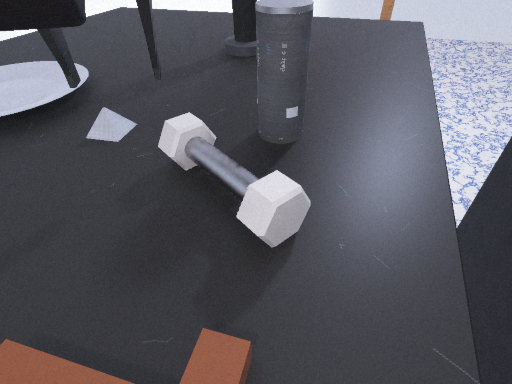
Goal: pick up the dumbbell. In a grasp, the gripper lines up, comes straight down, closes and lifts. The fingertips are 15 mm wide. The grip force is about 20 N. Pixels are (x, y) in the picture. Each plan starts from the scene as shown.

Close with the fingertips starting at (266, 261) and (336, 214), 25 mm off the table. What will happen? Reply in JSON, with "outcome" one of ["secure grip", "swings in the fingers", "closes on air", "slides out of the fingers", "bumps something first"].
{"outcome": "closes on air"}

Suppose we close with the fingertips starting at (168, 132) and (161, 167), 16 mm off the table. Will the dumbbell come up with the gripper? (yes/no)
no
